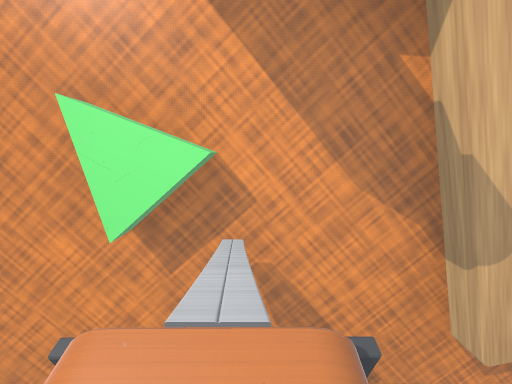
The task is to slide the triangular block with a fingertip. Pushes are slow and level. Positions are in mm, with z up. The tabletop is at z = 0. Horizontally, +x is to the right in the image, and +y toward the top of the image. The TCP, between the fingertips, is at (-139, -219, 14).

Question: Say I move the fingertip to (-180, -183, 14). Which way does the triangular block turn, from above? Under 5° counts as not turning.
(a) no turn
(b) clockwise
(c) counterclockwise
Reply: a

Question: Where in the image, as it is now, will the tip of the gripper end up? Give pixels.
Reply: (151, 179)

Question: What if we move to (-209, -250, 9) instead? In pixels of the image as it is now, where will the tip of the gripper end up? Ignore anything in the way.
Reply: (116, 291)
